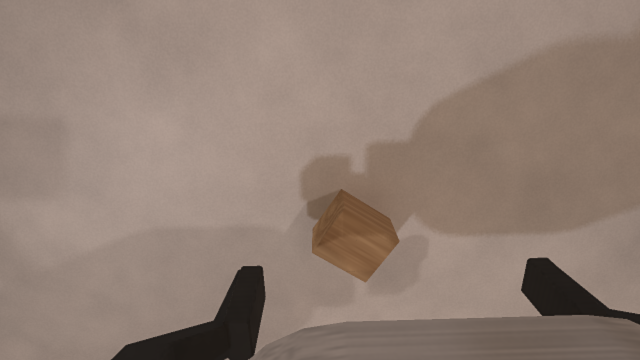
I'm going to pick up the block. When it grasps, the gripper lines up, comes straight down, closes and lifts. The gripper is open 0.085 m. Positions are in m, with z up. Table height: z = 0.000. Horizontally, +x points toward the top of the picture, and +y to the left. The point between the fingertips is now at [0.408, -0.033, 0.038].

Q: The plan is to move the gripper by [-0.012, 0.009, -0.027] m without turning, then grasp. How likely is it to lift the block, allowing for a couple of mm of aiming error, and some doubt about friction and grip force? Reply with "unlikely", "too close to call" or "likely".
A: unlikely

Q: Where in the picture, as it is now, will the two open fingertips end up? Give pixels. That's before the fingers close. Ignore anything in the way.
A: [251, 267] and [459, 261]

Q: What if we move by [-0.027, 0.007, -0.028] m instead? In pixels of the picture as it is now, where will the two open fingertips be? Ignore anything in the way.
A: [260, 294] and [459, 288]

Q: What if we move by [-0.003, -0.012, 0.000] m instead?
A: [302, 288] and [558, 280]

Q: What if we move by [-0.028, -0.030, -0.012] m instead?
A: [349, 323] and [568, 317]
